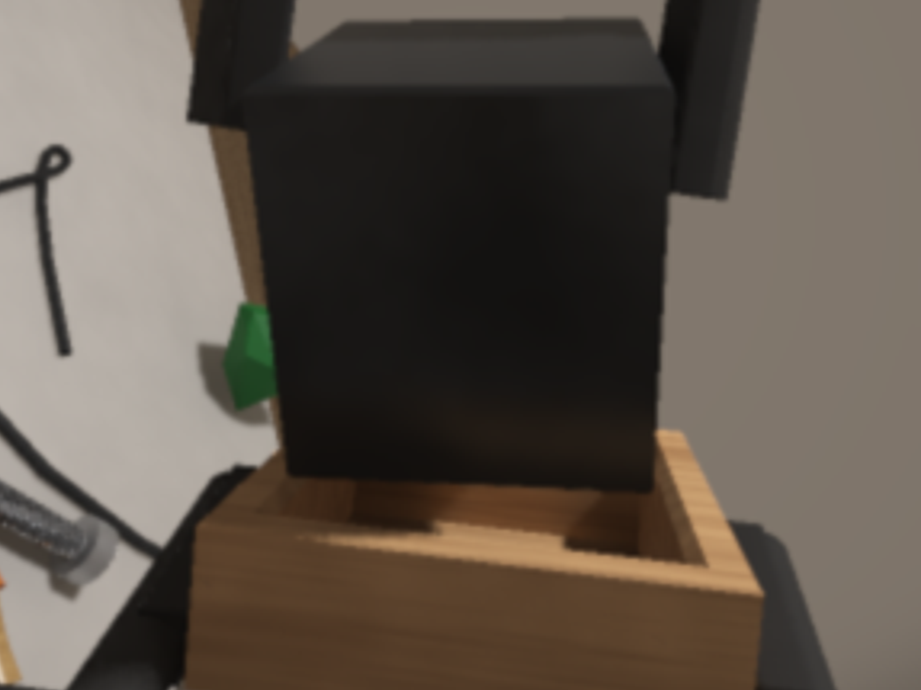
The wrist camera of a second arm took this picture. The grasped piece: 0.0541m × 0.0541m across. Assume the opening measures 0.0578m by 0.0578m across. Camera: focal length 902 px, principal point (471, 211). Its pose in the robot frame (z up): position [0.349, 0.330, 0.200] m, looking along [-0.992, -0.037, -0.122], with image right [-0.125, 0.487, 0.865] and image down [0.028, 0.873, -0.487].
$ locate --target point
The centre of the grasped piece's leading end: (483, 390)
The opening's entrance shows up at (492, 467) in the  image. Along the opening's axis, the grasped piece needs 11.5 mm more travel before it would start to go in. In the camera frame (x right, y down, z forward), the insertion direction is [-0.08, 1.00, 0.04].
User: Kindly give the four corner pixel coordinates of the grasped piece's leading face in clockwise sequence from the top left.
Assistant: (368, 317), (626, 324), (645, 493), (295, 478)
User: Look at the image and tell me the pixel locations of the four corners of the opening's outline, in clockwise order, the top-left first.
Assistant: (360, 407), (647, 438), (691, 559), (271, 509)
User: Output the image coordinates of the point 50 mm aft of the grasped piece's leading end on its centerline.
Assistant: (476, 111)
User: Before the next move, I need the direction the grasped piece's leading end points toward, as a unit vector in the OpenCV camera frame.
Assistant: [0.03, 0.93, 0.35]
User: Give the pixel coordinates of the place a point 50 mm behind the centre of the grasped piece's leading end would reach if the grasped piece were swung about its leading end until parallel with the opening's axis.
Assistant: (507, 104)
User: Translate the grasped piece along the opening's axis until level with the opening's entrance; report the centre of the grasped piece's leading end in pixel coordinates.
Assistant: (477, 455)
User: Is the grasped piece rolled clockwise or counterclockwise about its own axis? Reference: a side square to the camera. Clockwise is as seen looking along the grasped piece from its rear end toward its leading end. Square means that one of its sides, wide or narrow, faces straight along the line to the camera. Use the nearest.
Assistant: clockwise
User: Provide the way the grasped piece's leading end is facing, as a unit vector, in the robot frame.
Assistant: [-0.33, 0.82, -0.48]
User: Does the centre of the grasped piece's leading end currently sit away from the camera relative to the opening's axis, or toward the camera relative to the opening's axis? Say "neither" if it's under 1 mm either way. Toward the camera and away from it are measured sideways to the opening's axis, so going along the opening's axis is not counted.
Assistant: away
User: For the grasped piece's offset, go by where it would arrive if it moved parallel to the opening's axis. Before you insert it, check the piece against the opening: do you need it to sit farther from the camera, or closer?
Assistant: Closer
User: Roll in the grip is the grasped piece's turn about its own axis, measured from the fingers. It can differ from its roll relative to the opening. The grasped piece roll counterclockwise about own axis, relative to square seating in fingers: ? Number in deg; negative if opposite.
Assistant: -14.7
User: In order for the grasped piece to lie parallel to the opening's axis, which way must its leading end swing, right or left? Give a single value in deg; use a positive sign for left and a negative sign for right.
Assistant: 5.3
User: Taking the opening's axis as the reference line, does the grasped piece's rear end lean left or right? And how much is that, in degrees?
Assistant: left, 5.3 degrees
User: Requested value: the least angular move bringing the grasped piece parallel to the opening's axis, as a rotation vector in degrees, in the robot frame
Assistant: [-4, -11, -16]
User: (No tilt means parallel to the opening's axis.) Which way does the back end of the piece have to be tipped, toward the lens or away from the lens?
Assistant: Away from the lens
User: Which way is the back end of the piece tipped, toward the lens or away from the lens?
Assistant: Toward the lens
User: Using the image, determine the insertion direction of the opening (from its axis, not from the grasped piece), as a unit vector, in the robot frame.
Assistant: [0.00, 0.83, -0.56]
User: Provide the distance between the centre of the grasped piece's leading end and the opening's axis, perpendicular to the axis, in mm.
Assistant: 6 mm
